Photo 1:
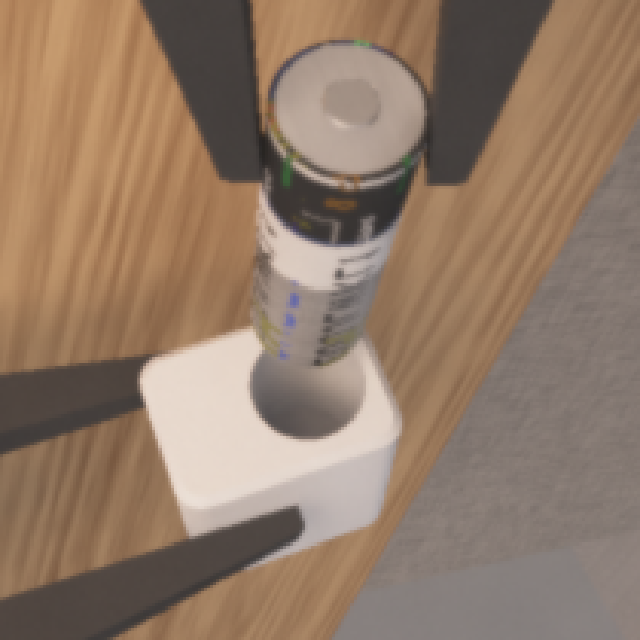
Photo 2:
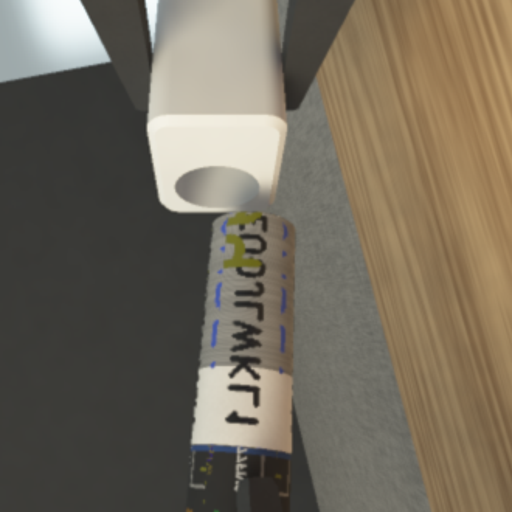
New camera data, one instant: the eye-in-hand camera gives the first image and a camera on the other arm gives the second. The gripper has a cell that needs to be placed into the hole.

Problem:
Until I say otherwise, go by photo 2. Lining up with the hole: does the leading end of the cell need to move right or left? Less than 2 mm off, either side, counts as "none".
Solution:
left
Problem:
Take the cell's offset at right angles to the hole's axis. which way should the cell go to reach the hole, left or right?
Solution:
left
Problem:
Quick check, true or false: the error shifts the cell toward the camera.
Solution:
False
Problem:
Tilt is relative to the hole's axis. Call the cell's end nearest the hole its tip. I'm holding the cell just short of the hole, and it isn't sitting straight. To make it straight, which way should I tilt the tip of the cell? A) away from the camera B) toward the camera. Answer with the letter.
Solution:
A
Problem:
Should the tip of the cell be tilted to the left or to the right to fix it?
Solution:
The tip should be tilted to the left.
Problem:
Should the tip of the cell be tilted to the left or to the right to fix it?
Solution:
The tip should be tilted to the left.
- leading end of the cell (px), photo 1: (308, 314)
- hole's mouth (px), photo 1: (307, 384)
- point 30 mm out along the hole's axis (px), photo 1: (309, 314)
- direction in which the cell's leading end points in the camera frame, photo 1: [-0.12, 0.38, 0.92]
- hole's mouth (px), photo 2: (217, 188)
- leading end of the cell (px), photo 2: (253, 227)
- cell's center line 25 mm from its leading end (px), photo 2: (248, 326)
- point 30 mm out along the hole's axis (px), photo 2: (217, 301)
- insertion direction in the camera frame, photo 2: [0.00, -0.85, 0.52]
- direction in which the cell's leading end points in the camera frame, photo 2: [0.08, -0.87, 0.49]
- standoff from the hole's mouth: 10 mm
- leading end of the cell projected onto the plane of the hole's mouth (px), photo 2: (252, 194)
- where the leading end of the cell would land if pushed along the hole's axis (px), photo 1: (307, 336)
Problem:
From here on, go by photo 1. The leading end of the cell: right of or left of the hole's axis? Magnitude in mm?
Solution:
0 mm
